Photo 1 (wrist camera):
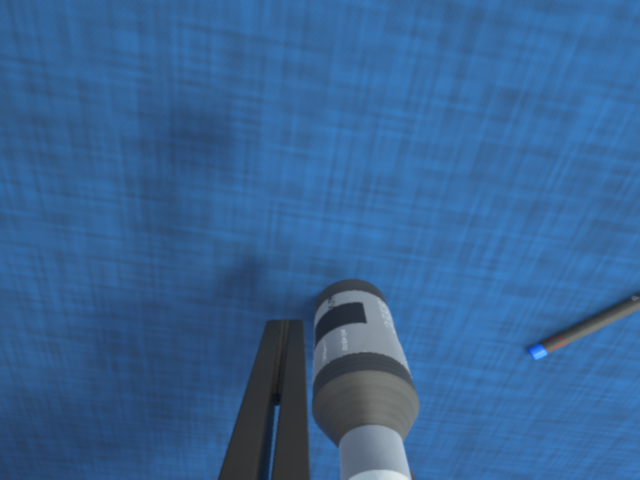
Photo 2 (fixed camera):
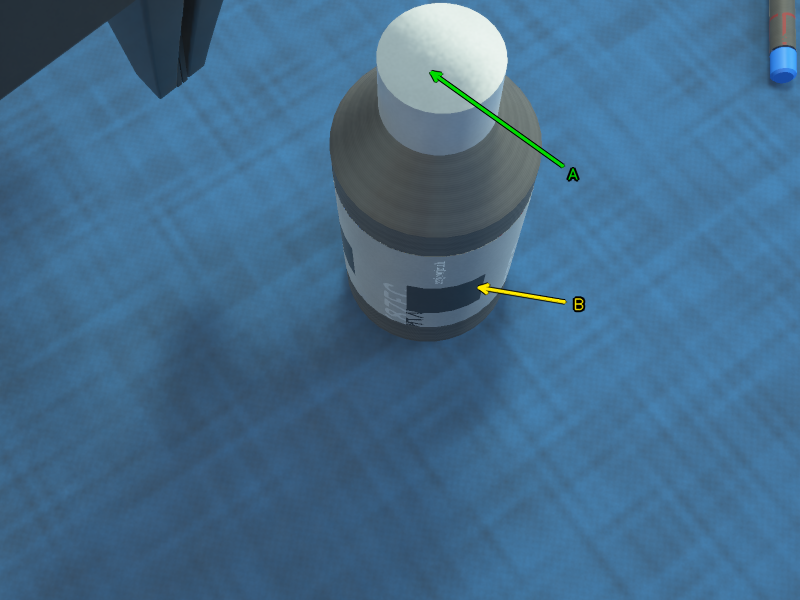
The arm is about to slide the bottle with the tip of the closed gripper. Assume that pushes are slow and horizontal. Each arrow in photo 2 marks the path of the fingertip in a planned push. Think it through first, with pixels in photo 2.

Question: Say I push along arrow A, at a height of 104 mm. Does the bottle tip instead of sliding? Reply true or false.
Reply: Center of mass: (431, 199)
Path: (562, 165) to (432, 72)
The push is 104 mm up, and the edge of the base is 26 mm past the center of mass.
Tipping takes table friction over about 0.2, and most tables have more.
Answer: true
